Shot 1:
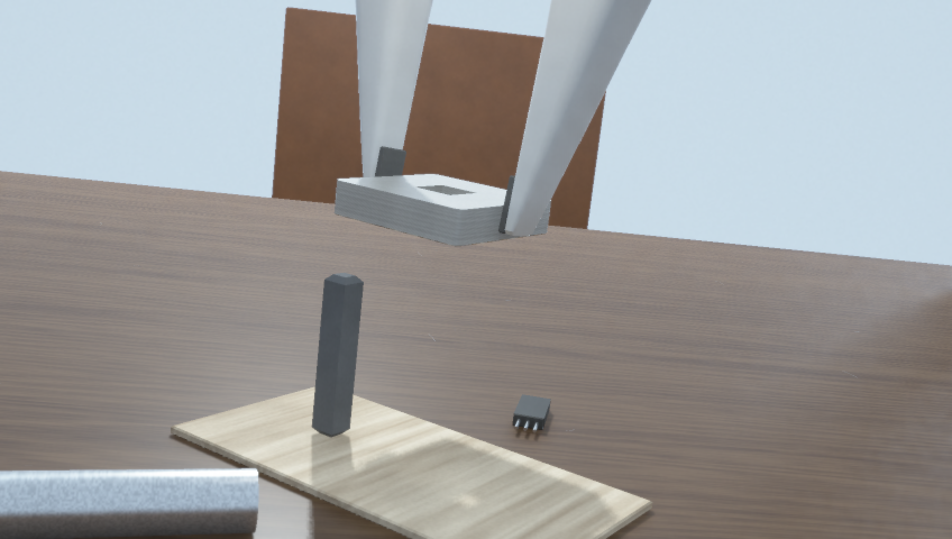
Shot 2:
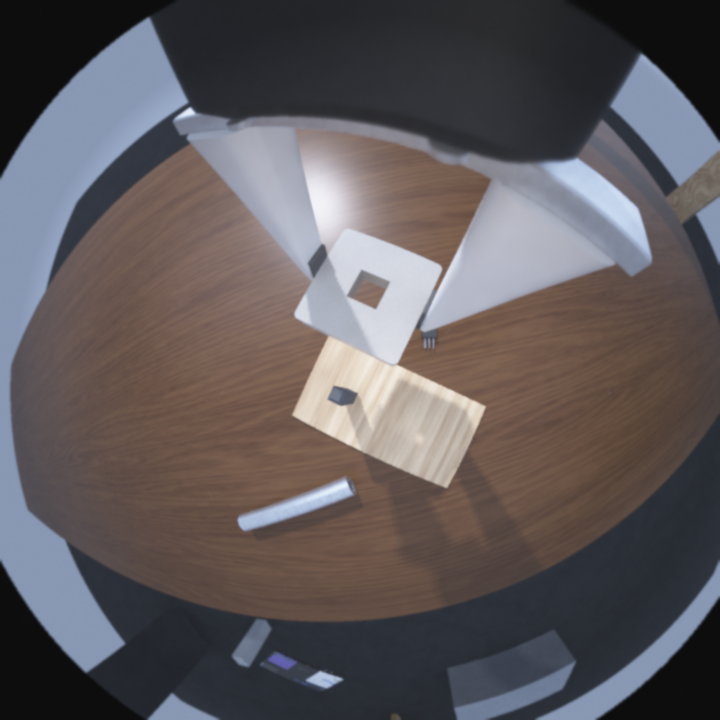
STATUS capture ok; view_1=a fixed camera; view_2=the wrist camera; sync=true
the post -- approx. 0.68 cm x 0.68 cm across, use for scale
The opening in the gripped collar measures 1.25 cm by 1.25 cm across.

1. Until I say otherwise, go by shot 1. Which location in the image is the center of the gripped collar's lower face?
(442, 223)
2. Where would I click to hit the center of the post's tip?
(344, 274)
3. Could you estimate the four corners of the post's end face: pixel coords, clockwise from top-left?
(333, 274), (344, 272), (355, 275), (345, 277)
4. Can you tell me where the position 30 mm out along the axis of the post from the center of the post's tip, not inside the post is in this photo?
(355, 152)
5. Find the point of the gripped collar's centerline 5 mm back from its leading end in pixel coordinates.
(444, 206)
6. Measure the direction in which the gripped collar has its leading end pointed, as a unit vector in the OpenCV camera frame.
[-0.12, 0.97, 0.22]
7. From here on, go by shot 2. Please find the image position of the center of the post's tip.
(336, 395)
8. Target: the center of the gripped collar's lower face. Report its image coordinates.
(370, 297)
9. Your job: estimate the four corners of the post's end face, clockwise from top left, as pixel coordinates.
(334, 389), (342, 393), (338, 401), (330, 397)
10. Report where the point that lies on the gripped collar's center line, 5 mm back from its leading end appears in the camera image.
(369, 293)
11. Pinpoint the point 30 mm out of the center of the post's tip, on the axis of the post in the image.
(316, 395)
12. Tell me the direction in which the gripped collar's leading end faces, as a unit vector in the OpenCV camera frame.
[0.07, 0.08, 0.99]
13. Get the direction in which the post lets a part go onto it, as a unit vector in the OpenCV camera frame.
[0.08, 0.10, 0.99]
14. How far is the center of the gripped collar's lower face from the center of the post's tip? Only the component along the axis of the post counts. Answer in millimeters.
9.5 mm
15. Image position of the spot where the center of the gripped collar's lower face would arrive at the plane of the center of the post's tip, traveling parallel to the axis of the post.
(371, 305)
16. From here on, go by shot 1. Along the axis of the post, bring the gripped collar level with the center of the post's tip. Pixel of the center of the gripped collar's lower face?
(438, 256)
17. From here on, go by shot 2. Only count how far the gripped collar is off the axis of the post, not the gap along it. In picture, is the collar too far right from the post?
Yes
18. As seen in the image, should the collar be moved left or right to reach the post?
Left
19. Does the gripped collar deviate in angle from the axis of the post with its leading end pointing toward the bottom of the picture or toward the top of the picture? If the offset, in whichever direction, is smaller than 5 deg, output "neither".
neither
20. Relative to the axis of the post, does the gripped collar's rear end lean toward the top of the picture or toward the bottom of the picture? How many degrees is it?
Down, 1 deg
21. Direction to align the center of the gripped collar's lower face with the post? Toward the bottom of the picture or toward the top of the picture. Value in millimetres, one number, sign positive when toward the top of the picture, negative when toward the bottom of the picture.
-40.0
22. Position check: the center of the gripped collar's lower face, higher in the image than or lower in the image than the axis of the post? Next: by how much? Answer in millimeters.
Higher, 40.0 mm
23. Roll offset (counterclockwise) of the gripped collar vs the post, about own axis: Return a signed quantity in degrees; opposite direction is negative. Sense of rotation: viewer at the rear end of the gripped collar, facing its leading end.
-2
